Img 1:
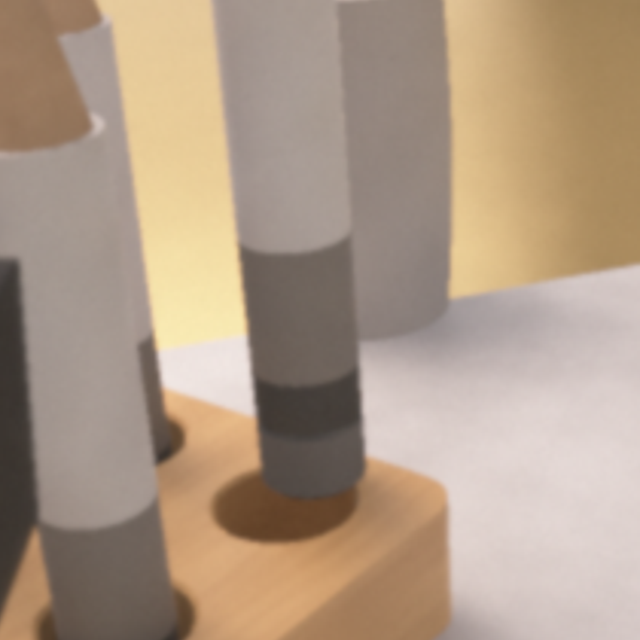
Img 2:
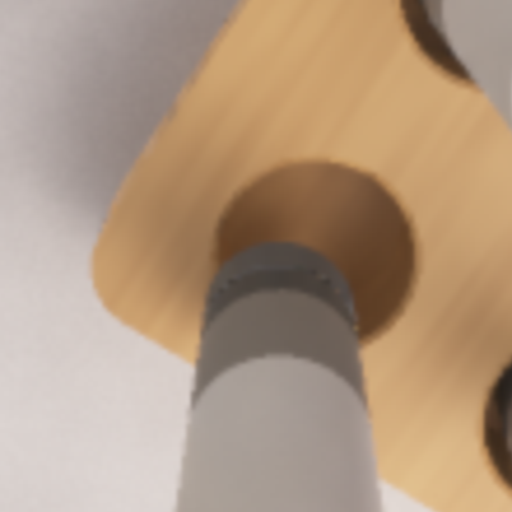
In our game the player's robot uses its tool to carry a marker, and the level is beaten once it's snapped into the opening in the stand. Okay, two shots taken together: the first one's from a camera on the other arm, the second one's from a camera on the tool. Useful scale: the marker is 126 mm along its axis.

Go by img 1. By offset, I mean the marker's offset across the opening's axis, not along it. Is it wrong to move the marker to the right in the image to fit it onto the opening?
Yes
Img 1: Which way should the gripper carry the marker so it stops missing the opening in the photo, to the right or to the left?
It should carry it to the left.
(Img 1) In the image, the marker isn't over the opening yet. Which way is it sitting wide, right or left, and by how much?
Right, 5.5 mm
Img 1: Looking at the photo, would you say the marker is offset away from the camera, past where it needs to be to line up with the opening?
Yes
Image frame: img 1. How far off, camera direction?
5.4 mm too far from the camera.
